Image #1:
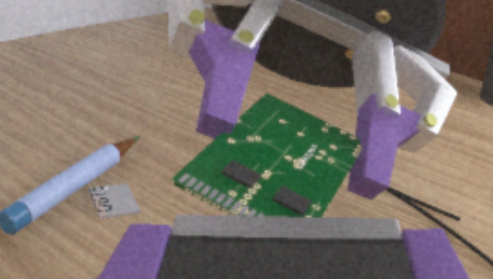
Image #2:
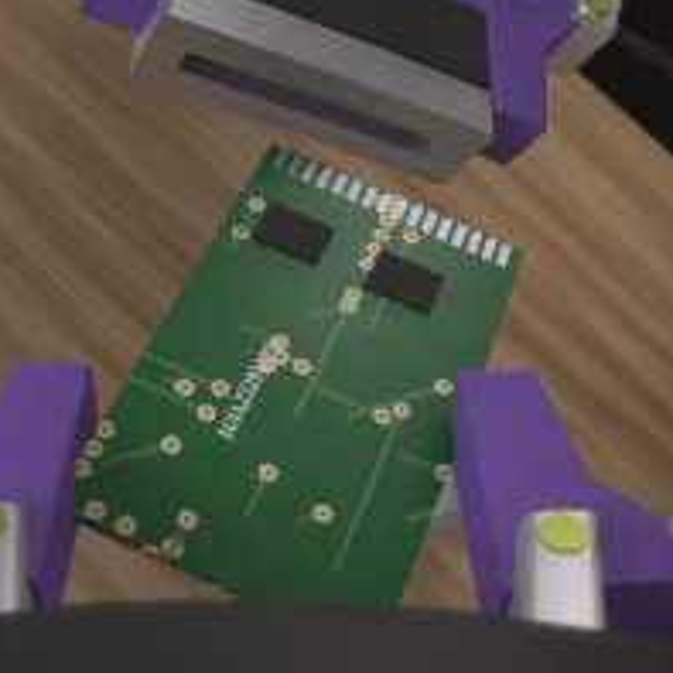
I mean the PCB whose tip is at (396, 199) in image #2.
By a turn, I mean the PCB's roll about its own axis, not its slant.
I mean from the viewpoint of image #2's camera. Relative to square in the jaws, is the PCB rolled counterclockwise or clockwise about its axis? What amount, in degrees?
9° clockwise
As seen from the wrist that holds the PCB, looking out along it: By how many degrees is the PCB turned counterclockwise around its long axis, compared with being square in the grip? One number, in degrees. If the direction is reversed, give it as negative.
-9
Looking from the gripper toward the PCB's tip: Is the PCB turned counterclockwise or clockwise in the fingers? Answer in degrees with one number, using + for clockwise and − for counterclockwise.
9
